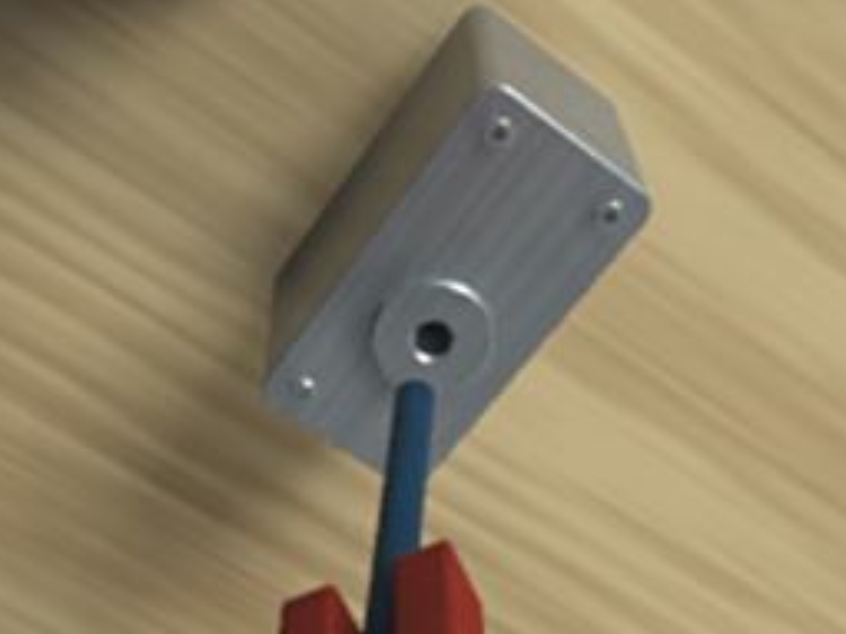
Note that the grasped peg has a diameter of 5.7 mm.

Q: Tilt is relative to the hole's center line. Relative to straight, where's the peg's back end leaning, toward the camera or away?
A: It's leaning away from the camera.
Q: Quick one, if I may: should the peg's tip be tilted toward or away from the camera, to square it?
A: Away
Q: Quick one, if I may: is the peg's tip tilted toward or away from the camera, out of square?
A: Toward
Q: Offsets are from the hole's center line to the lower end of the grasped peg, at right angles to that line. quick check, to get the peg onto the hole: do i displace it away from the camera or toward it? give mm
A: away from the camera, 1.4 mm
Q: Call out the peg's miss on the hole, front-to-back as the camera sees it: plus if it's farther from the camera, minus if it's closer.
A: -1.4 mm
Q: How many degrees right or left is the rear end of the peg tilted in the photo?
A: 5° left.
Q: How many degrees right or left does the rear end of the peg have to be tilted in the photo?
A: 5° right.
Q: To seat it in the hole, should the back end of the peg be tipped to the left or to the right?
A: right
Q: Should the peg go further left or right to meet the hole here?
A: right
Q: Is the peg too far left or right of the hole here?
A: left
